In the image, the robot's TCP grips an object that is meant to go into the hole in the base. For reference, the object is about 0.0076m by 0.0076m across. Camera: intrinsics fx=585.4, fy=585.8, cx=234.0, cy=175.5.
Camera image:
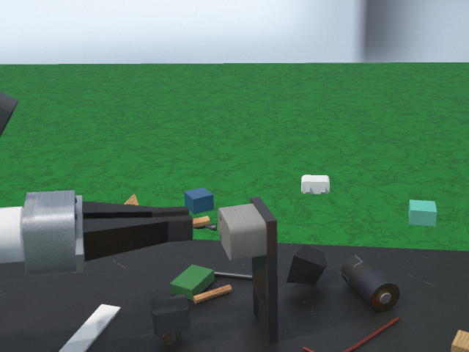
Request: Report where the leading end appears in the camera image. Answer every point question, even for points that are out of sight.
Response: [208, 220]
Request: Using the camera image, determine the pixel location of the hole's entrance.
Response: [220, 220]
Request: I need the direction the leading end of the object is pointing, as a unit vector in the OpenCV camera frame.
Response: [0.93, -0.17, 0.33]
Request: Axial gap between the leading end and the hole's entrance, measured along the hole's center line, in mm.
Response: 10.7 mm
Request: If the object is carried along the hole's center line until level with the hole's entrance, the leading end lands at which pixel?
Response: [220, 218]
